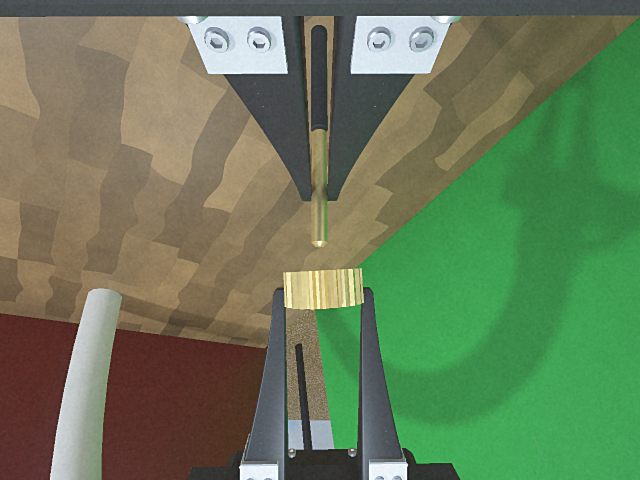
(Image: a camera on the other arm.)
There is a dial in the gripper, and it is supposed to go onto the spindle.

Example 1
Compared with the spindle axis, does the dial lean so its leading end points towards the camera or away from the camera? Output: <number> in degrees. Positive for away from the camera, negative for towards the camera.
-8.0
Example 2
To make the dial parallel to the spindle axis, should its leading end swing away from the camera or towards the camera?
Away
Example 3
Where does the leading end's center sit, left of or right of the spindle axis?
Right
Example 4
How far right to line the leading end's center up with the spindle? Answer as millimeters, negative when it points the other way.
-1.2
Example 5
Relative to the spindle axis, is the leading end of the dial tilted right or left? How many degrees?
Left, 3.0 deg
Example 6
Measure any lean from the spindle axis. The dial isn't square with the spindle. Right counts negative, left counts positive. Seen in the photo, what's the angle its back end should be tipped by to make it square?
3.0°
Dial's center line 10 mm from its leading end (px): (323, 293)
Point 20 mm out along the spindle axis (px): (319, 293)
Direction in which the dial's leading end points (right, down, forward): [-0.06, -0.99, 0.10]
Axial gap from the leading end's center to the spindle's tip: 9.6 mm
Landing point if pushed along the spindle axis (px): (322, 249)
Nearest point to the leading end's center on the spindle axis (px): (319, 268)
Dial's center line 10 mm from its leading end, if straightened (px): (322, 293)
